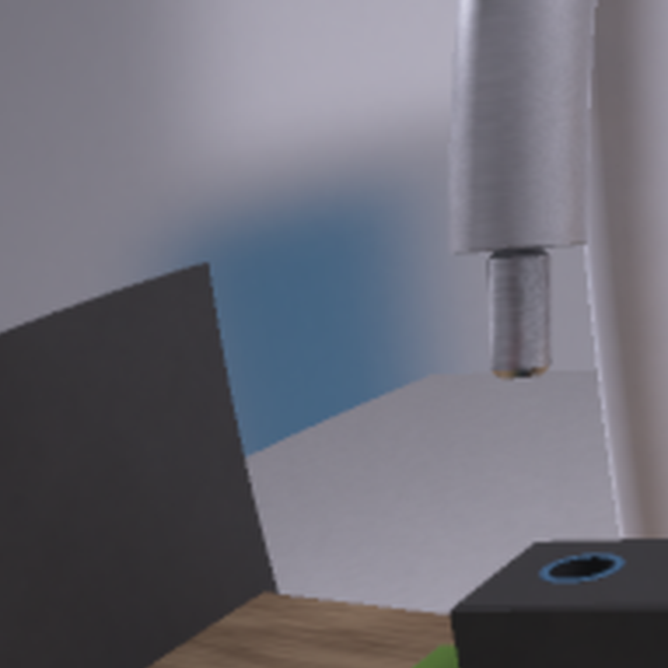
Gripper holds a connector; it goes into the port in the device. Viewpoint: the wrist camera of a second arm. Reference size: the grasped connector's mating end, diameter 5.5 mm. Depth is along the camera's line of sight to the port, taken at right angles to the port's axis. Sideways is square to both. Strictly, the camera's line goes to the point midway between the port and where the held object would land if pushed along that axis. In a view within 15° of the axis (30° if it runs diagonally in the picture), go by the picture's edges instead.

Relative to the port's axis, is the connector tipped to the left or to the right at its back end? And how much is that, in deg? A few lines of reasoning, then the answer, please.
Tip at [520, 376]
30 mm back along its center line: [524, 30]
If it were straight, that would be at [506, 29]
The difference has a component of 18.4 px to the right
At about 11.88 px/mm, that's 18.4 / 11.88 = 1.5 mm
Its back end leans asin(1.5 / 30) = 3° that way, so its tip points to the left
=> 3 deg right
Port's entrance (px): [581, 568]
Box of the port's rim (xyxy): [548, 557, 615, 579]
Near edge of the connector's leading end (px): [520, 378]
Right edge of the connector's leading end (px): [542, 374]
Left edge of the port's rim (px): [548, 573]
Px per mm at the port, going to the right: 11.0
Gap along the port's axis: 17.5 mm
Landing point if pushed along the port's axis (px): [542, 569]
